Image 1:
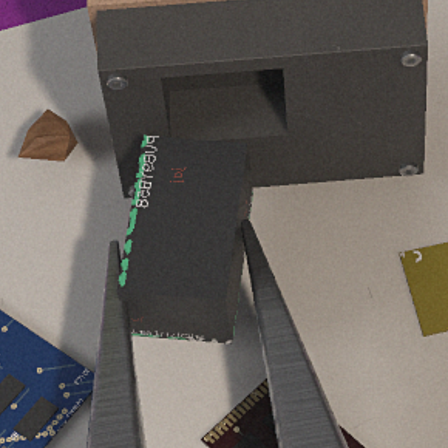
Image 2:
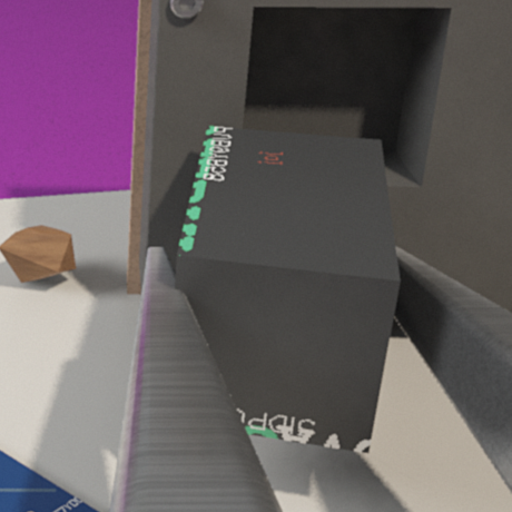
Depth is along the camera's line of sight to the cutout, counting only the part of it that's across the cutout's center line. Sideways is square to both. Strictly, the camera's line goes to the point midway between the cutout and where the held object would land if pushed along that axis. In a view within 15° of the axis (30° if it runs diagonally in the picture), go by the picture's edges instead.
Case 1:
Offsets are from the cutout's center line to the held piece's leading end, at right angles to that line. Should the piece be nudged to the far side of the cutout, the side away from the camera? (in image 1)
No
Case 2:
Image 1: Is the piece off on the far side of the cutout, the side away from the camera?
Yes
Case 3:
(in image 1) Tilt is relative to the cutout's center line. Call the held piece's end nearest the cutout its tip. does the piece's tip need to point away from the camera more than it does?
yes
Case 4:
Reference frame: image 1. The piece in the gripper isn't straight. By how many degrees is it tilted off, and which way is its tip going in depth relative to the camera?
4°, tip toward the camera
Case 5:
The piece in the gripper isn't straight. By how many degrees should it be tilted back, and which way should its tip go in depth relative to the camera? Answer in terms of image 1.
4°, tip away from the camera
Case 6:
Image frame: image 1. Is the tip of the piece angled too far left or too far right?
Too far right
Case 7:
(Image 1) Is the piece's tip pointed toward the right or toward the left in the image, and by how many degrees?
Toward the right, 10°
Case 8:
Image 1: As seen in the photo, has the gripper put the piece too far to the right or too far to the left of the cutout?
It has put it too far to the left.
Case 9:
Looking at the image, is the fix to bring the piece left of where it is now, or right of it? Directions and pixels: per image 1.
The fix is to bring it right.
